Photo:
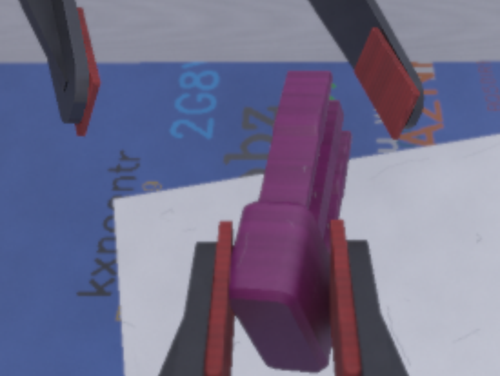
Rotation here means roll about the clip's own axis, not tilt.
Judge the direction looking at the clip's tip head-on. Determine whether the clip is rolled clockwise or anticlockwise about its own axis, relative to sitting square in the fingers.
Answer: clockwise
